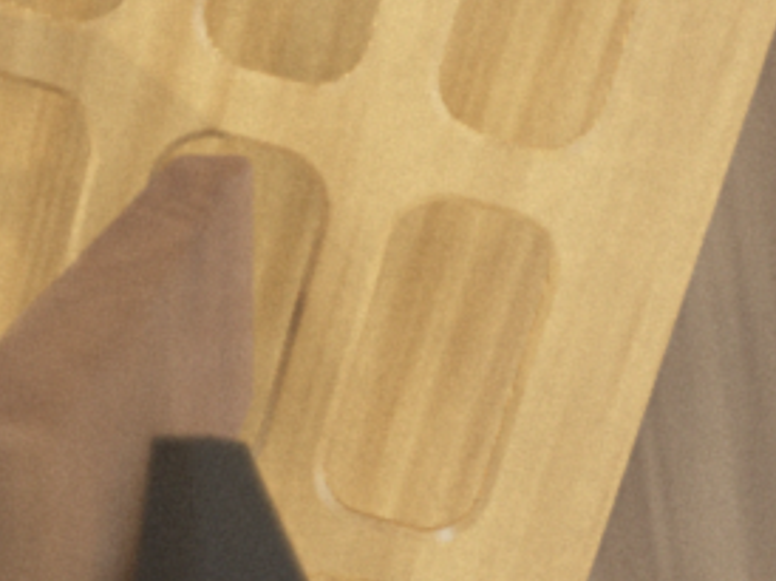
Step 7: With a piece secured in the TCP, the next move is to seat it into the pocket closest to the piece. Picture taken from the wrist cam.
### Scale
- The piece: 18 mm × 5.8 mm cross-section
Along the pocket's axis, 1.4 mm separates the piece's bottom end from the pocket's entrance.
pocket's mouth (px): [208, 310]
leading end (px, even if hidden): [212, 282]
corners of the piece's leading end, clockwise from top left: [178, 160], [246, 161], [246, 401], [180, 399]
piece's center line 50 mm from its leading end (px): [65, 523]
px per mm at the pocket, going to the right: 14.2
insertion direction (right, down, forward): [0.06, -0.26, 0.96]
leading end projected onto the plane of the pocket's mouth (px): [213, 278]
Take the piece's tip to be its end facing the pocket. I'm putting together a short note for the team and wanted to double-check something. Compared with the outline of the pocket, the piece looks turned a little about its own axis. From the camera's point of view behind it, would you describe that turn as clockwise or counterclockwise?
Counterclockwise
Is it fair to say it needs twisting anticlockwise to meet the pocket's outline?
No
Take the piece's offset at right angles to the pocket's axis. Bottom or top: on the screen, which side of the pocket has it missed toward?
top
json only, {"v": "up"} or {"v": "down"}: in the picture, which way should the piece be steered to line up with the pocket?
{"v": "down"}
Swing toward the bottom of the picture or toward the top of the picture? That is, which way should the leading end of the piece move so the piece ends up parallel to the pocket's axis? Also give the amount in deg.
up, 0.2 deg
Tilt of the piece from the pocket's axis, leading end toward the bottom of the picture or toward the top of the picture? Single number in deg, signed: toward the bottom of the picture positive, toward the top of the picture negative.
0.2
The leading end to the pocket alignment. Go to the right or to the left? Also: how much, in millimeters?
left, 0.4 mm
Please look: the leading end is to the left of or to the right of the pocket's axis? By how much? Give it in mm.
right, 0.4 mm
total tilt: 4.3 deg
